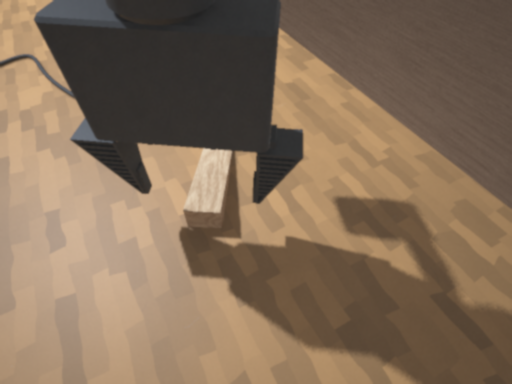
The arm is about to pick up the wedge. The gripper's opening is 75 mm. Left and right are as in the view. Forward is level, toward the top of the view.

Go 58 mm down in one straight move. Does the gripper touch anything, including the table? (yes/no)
yes
